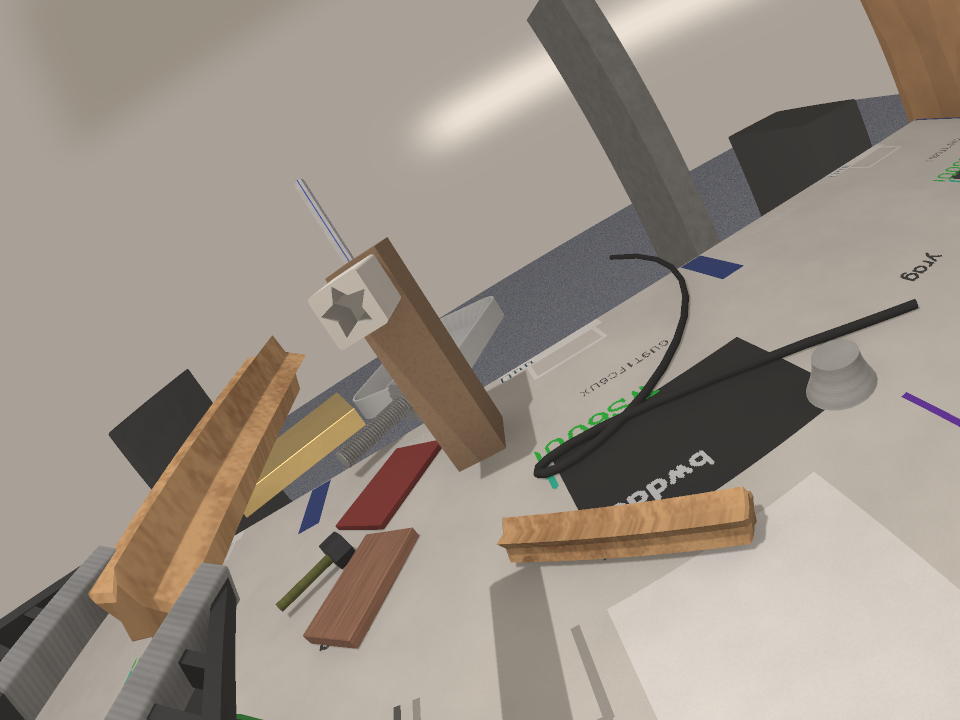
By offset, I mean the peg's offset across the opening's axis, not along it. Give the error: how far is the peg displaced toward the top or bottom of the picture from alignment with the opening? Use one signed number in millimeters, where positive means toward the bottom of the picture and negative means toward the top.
-2.4 mm
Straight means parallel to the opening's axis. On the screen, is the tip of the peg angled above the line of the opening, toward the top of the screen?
Yes
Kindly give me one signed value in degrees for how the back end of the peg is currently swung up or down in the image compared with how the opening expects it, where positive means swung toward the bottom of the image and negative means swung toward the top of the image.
+2°
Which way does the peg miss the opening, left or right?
left
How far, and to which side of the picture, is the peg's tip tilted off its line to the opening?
5° to the left
